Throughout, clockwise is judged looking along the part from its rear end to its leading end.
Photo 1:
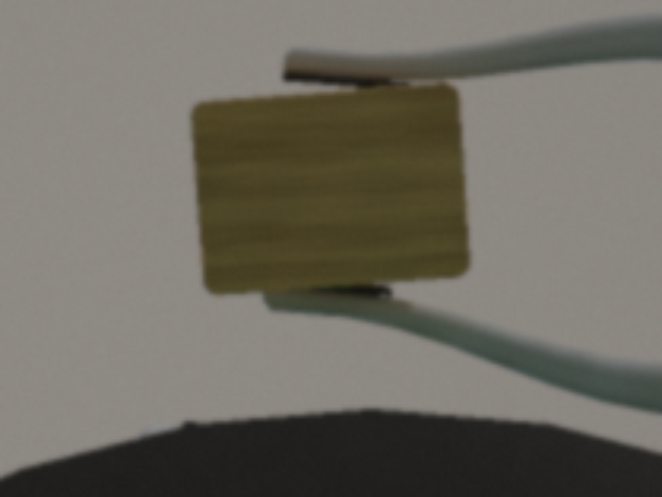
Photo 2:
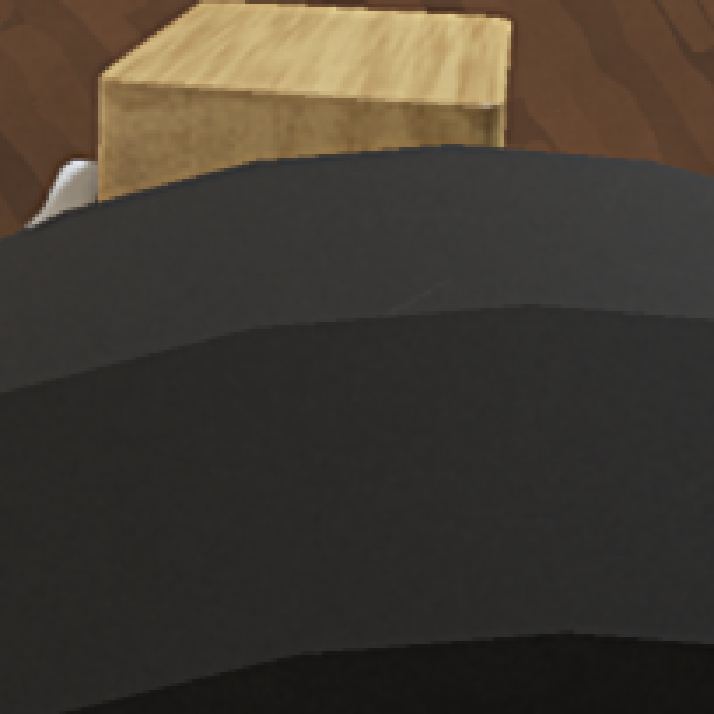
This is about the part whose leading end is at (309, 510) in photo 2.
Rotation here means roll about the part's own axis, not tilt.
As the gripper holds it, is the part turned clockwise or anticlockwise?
clockwise
